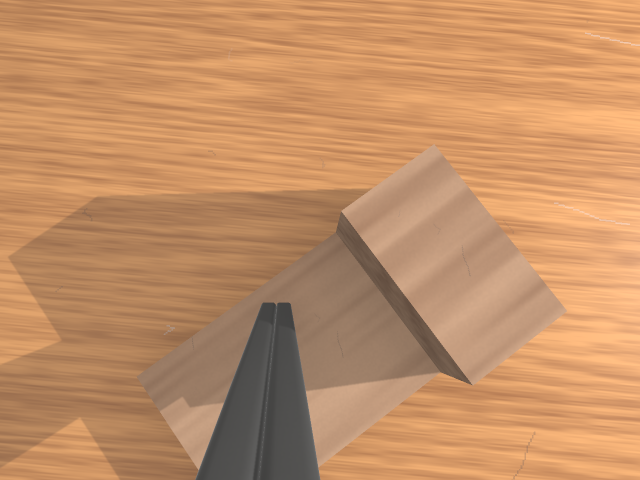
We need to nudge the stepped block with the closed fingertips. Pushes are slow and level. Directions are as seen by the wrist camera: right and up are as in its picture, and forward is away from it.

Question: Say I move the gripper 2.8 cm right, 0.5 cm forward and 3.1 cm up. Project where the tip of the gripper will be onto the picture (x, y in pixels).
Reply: (377, 203)

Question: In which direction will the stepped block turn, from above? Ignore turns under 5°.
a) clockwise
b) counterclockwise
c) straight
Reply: a
